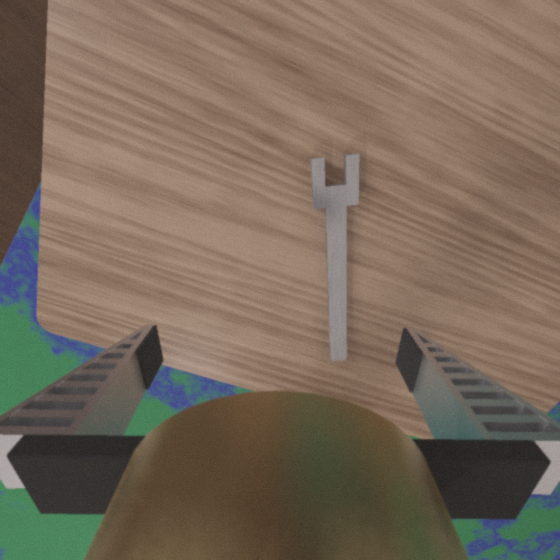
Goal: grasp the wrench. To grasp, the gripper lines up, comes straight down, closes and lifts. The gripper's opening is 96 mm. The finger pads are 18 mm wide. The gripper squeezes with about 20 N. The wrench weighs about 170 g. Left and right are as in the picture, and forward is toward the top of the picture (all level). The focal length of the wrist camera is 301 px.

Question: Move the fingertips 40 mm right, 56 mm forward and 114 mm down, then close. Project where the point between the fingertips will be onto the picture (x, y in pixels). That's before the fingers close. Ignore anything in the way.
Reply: (340, 168)

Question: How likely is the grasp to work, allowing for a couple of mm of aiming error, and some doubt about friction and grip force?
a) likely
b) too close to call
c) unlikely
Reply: b
